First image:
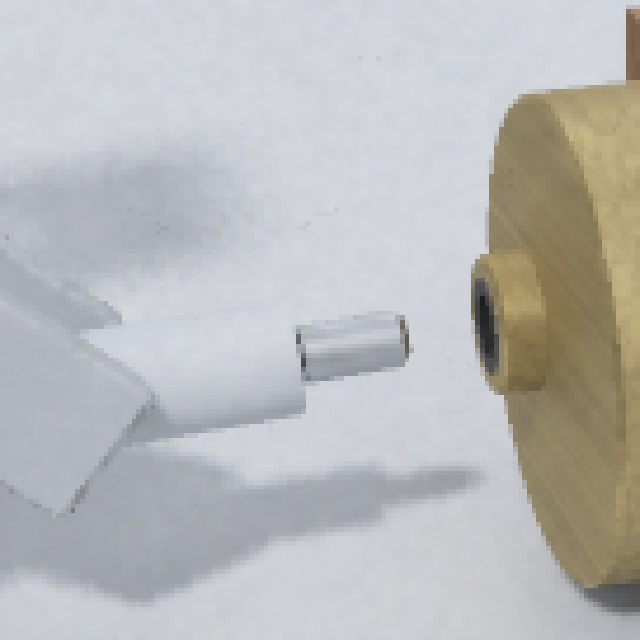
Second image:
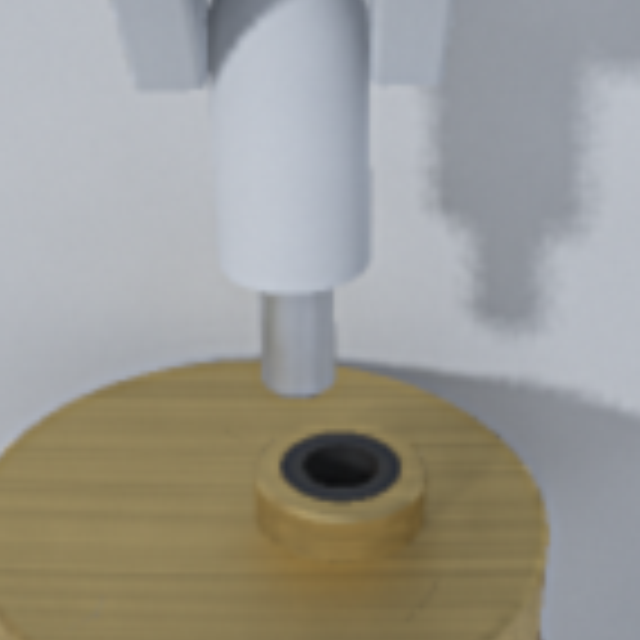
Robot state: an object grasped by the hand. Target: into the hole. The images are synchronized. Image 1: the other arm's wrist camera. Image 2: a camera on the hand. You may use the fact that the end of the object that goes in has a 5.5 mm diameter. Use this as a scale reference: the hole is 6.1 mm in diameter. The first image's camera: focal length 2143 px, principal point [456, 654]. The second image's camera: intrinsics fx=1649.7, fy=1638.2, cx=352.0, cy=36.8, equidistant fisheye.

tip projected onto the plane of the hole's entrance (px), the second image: [299, 477]
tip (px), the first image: [405, 337]
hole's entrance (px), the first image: [486, 326]
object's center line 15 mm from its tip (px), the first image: [250, 364]
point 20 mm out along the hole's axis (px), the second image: [344, 244]

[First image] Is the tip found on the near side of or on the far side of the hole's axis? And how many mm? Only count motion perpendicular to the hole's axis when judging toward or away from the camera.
3.5 mm to the near side

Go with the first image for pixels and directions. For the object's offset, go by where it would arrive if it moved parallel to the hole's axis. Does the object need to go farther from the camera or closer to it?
Farther from the camera, by 3.5 mm.
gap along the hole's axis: 8.6 mm

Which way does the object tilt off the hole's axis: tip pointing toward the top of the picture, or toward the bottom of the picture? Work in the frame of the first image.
up
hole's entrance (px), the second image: [340, 466]
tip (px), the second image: [299, 385]
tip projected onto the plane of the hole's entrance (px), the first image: [493, 324]
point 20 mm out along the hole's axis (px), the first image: [282, 354]
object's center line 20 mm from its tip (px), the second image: [291, 143]

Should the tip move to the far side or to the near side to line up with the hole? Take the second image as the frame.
far side

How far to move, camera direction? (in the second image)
1.5 mm away from the camera.
